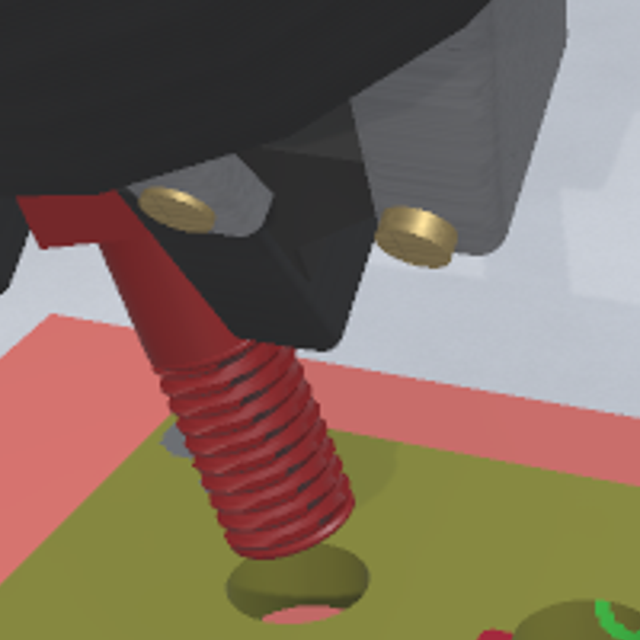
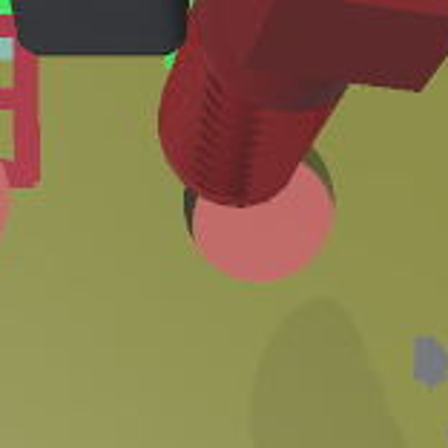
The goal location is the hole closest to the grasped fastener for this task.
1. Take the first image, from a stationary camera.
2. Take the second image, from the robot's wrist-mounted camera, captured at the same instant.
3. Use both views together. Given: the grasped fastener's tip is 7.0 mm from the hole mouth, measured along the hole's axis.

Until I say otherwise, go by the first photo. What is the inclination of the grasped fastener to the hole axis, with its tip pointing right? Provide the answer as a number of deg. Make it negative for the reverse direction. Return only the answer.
15
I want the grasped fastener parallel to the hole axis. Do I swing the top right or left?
Right
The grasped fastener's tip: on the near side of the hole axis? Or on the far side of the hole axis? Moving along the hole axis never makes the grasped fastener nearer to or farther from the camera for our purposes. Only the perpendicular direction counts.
Near side
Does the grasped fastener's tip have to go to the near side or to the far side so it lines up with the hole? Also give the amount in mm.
Far side, 2.8 mm
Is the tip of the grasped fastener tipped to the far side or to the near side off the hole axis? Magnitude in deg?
Near side, 5°
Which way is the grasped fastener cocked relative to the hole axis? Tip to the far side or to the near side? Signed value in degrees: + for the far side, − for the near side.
-5
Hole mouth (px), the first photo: [297, 582]
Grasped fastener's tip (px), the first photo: [293, 524]
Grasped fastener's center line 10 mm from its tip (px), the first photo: [244, 407]
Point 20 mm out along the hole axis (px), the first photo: [273, 348]
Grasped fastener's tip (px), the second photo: [229, 132]
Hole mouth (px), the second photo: [259, 202]
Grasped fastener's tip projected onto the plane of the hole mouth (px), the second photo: [237, 166]
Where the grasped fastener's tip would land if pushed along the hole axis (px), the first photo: [302, 603]
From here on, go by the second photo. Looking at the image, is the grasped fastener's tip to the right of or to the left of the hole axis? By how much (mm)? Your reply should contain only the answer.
Left, 0.9 mm
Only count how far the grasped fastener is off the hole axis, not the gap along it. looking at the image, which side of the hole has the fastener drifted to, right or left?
left
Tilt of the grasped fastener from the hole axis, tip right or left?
Left
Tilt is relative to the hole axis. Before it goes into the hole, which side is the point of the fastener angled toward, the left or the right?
It's angled toward the left.
